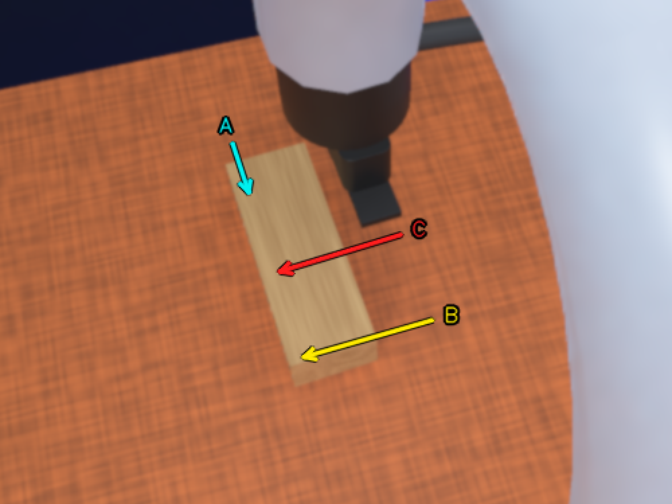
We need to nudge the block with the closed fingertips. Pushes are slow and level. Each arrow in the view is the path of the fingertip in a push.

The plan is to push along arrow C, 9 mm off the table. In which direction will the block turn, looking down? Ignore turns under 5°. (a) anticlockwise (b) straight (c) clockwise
b
